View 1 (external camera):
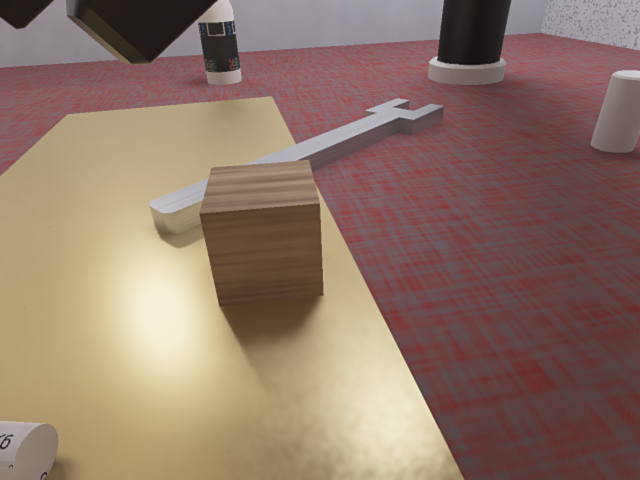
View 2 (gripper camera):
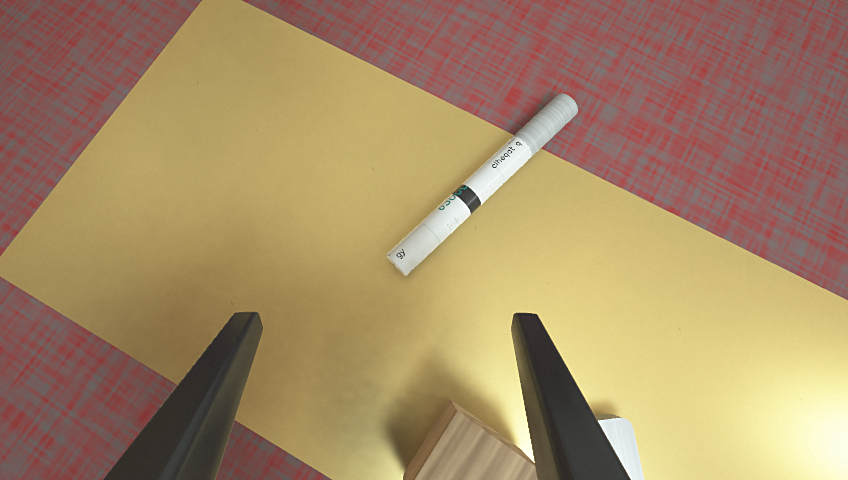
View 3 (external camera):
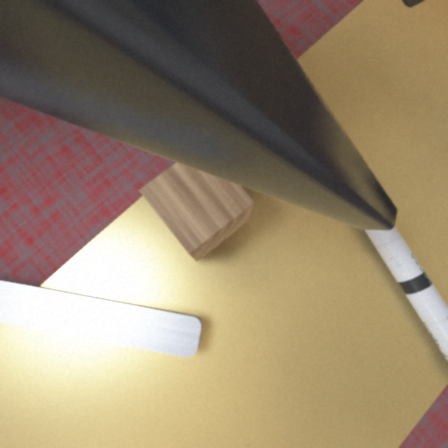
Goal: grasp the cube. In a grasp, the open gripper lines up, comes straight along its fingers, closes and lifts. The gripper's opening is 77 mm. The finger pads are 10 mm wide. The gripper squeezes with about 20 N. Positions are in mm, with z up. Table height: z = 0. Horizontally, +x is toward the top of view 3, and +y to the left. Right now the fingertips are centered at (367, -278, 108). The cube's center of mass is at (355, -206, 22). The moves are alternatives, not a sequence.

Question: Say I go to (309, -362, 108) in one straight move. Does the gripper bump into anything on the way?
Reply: No

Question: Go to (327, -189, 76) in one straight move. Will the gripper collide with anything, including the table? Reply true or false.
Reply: false

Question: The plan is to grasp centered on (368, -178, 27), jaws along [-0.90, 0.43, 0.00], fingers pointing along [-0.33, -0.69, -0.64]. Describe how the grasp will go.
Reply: A finger catches its edge, and pushes it aside.

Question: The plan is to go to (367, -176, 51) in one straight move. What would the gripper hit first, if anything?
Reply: Nothing

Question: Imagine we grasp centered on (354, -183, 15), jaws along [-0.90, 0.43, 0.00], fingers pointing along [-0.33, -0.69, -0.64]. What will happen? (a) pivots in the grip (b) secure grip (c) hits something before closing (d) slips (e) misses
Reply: d

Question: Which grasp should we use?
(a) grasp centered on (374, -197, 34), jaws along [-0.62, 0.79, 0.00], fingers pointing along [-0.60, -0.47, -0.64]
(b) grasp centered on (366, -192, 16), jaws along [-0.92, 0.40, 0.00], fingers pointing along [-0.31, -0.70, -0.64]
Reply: (a)

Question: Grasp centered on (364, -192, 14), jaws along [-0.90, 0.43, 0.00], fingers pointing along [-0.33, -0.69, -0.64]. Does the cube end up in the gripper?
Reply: No

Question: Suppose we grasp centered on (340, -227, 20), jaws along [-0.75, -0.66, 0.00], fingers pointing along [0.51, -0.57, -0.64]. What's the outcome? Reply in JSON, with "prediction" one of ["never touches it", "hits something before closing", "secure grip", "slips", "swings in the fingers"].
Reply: {"prediction": "hits something before closing"}

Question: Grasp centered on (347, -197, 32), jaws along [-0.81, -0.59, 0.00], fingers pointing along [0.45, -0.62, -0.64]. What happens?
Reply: It's held firmly, and lifts cleanly.

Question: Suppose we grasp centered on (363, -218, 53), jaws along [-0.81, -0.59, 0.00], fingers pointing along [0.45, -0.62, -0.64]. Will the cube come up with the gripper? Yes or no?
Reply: No

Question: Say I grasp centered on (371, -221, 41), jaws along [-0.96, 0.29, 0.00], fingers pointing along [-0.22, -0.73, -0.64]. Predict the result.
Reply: A finger hits the cube on the way in.

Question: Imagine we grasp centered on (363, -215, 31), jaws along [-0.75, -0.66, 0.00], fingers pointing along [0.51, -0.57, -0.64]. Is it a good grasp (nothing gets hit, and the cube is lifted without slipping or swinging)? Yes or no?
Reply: Yes
